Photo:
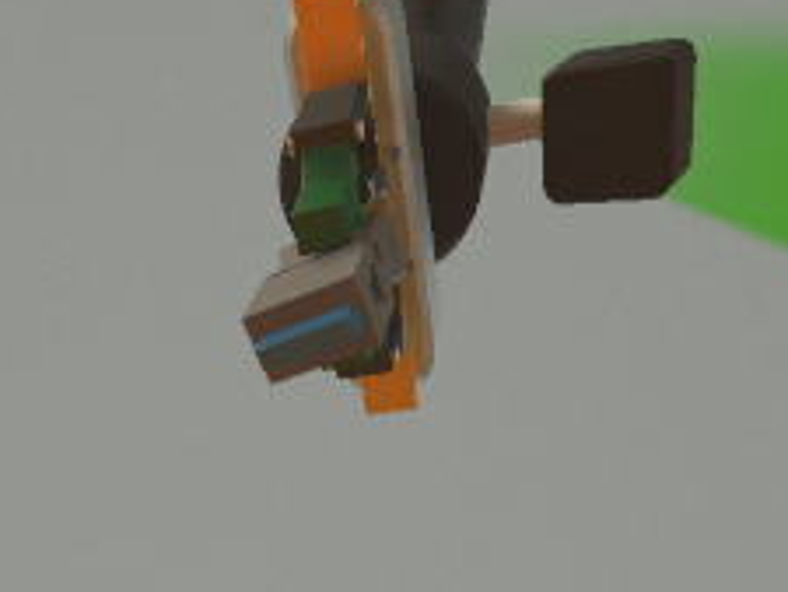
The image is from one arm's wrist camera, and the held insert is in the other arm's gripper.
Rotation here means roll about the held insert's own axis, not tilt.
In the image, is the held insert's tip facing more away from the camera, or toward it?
toward

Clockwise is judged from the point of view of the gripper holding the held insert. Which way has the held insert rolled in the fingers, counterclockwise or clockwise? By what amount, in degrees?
clockwise, 12°
